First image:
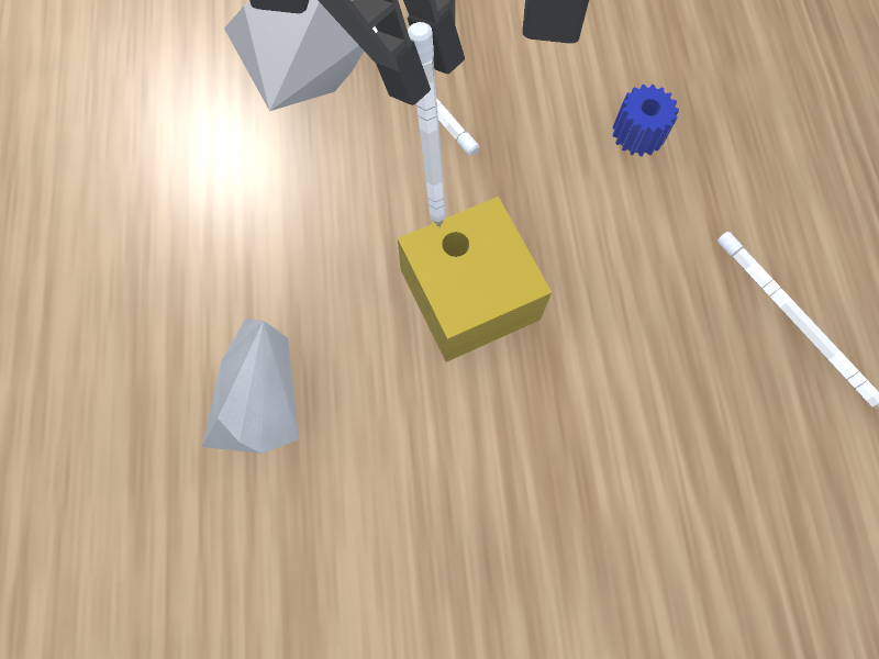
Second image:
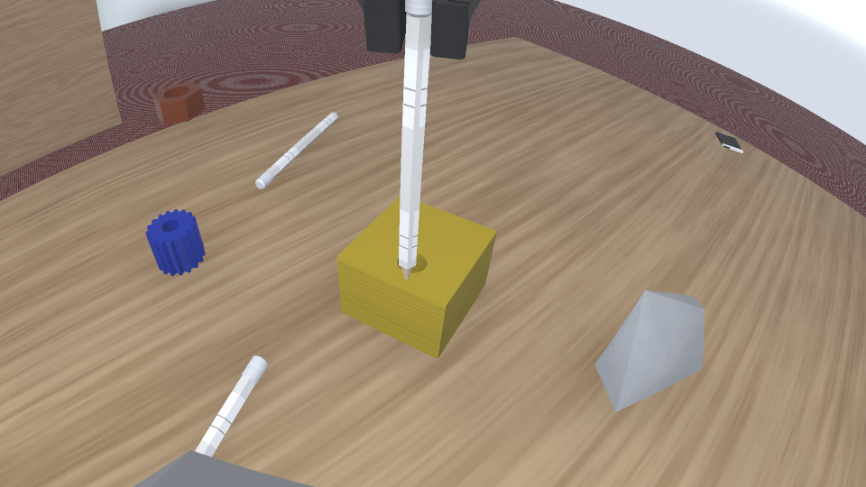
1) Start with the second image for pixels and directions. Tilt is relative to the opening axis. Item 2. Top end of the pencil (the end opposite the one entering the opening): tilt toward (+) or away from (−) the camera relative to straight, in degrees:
5.1°
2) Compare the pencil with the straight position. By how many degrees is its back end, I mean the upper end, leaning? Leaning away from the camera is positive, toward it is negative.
-5.1°
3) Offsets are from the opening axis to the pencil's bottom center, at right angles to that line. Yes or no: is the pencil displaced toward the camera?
Yes
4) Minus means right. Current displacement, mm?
1.8 mm
